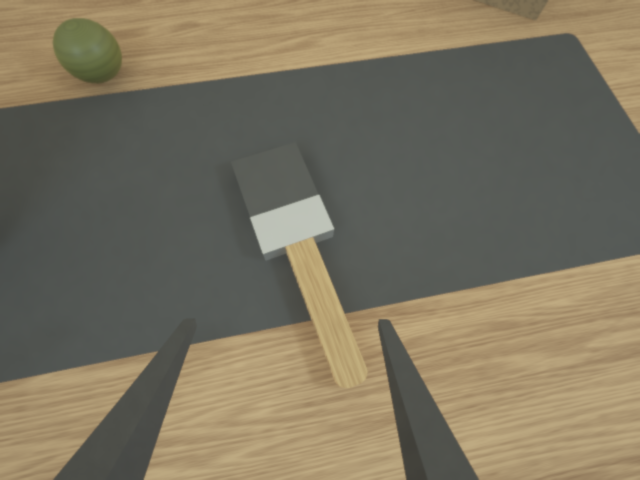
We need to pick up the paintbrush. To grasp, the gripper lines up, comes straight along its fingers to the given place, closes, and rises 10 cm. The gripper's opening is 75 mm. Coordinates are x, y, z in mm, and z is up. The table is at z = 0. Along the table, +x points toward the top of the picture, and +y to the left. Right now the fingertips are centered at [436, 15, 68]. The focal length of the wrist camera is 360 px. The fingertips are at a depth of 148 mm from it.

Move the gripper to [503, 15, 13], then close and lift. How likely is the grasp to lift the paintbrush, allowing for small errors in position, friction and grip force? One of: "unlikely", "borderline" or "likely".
unlikely

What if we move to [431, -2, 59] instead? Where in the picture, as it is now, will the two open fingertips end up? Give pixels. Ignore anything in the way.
[239, 338] and [412, 339]

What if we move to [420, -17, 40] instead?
[277, 368] and [436, 368]
